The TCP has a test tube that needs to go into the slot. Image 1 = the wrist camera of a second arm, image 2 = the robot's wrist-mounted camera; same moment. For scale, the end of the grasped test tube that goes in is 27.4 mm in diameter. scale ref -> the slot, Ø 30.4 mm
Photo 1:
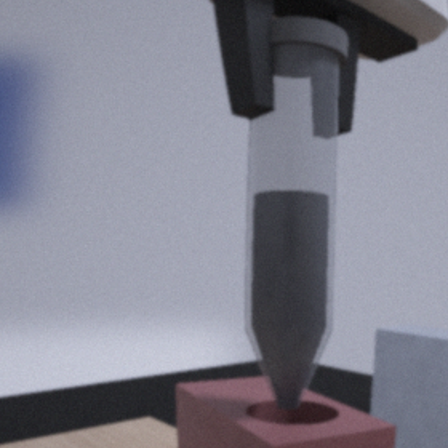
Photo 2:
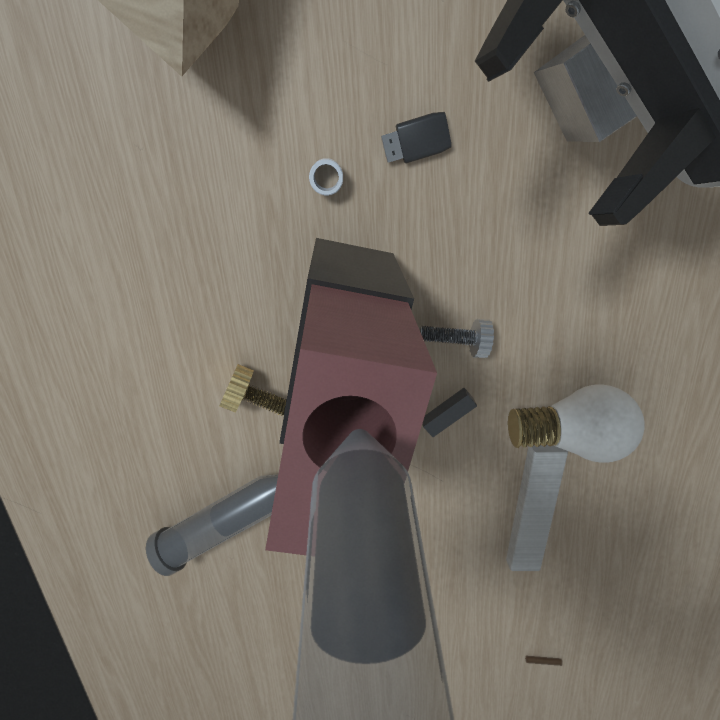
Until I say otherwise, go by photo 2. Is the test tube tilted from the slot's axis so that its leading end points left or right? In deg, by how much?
Right, 1°
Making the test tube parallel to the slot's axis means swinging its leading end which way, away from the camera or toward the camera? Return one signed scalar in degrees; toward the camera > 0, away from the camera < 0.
-2
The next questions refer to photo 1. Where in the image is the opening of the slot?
(292, 411)
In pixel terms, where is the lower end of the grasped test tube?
(287, 406)
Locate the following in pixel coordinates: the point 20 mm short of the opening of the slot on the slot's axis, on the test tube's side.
(294, 350)
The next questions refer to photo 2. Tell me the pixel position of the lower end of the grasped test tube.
(359, 438)
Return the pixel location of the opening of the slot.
(349, 437)
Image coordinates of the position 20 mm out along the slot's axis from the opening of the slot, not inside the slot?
(351, 475)
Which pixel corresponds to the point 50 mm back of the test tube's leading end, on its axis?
(365, 564)
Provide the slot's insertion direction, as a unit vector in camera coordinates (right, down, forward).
[-0.04, -0.40, 0.91]
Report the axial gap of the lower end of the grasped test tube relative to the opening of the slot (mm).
2 mm
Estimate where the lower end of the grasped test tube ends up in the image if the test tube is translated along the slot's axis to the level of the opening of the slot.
(359, 434)
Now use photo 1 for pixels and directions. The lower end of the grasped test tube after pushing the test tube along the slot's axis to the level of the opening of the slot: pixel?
(287, 413)
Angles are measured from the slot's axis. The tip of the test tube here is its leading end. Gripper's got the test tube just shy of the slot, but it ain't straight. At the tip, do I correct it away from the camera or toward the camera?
Away
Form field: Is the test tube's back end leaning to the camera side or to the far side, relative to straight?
The back end leans 2° to the far side.
